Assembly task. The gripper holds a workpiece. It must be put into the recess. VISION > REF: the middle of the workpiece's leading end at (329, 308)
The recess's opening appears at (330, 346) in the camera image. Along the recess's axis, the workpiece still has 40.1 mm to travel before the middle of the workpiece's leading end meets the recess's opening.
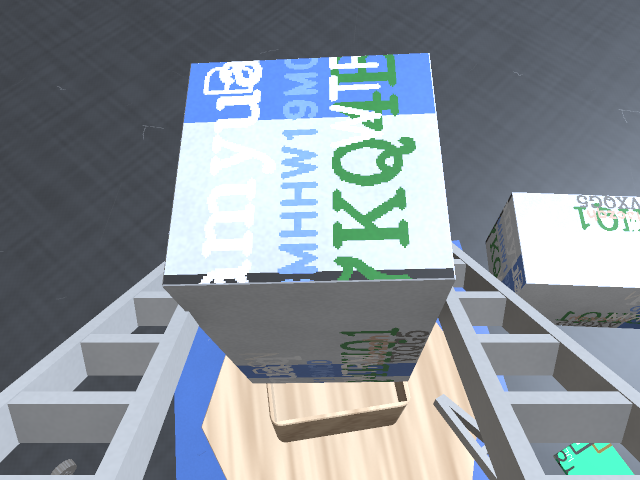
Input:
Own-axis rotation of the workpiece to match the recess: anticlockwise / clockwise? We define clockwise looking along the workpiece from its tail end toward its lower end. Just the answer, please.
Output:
Anticlockwise
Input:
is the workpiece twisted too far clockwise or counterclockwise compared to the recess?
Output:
clockwise
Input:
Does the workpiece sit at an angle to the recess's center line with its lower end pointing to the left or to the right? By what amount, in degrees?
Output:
Right, 3°
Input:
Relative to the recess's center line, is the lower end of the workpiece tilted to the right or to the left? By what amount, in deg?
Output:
Right, 3°
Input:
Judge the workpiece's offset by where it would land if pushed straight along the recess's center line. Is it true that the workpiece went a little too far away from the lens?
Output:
No
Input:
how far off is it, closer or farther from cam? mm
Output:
closer, 1.2 mm
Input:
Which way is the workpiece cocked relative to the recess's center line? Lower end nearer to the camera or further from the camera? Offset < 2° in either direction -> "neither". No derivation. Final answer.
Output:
Further
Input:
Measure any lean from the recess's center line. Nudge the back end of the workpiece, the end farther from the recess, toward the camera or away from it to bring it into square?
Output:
Away from it
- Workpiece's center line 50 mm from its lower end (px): (319, 238)
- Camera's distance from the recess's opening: 20.4 cm
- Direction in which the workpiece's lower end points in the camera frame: [0.06, 0.42, 0.90]
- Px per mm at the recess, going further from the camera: 2.6
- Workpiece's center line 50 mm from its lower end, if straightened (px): (332, 223)
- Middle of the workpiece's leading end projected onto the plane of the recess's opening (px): (327, 349)
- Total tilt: 6°
